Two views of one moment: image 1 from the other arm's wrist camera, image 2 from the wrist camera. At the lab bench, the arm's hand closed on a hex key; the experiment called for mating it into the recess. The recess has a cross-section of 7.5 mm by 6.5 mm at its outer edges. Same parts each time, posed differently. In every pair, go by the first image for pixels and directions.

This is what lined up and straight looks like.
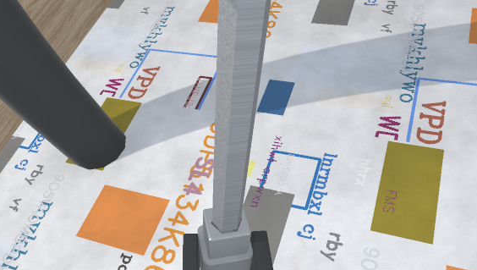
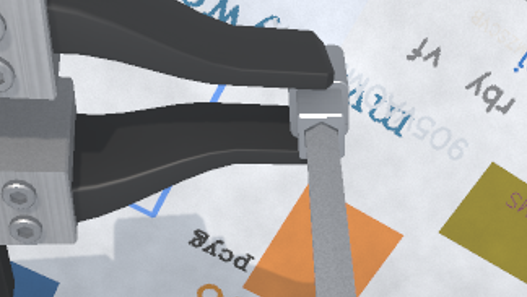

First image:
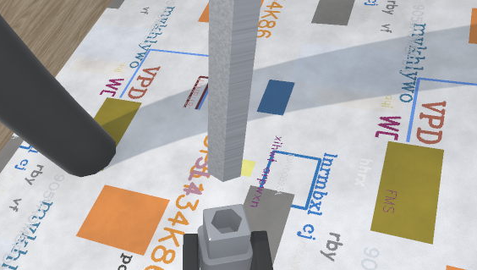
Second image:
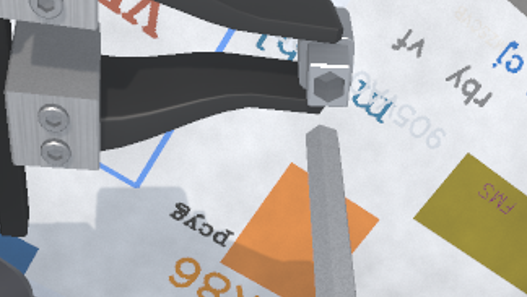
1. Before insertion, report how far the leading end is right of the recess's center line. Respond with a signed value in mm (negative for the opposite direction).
-1
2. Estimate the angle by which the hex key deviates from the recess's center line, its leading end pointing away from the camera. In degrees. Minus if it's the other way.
0.0
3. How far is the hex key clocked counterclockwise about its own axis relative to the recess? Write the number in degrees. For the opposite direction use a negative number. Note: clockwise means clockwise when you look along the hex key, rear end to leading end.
11.8
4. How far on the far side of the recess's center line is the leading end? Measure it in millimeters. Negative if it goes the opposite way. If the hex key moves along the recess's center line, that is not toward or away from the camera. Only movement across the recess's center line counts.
-3
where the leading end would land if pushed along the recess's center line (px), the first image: [220, 231]
